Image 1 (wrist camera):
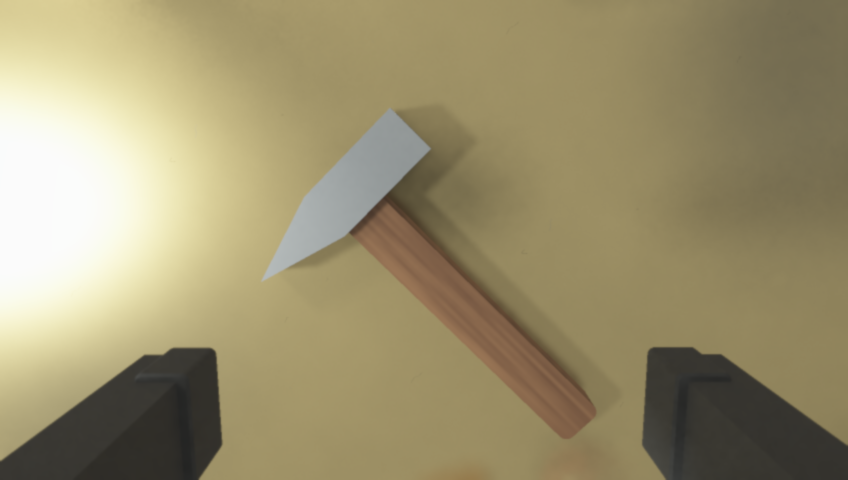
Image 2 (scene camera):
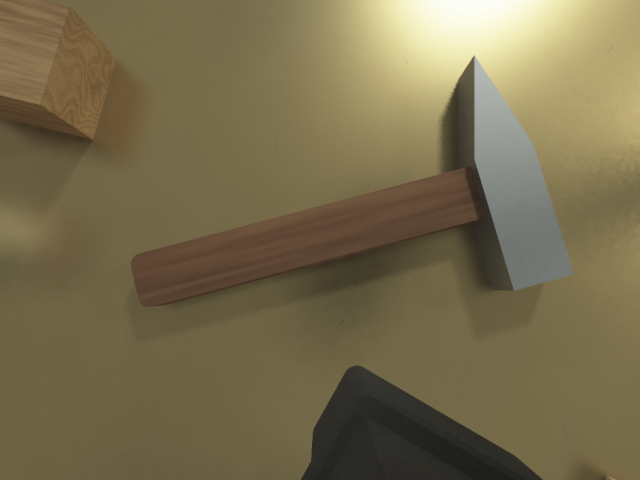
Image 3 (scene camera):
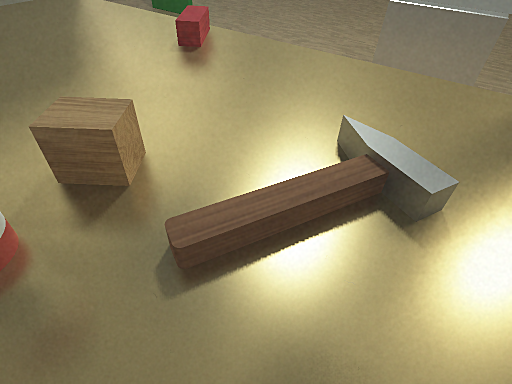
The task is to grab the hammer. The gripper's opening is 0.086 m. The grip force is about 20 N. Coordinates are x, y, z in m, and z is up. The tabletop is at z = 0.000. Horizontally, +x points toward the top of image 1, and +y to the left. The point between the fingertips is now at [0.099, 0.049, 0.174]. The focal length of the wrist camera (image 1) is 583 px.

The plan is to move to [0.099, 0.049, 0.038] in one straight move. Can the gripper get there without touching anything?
Yes.

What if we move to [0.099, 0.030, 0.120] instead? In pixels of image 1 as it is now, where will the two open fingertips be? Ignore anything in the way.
[350, 320] and [643, 319]

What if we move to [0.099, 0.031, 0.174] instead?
[308, 398] and [732, 398]

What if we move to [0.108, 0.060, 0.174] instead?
[160, 359] and [588, 359]

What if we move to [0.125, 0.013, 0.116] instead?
[406, 233] and [700, 232]
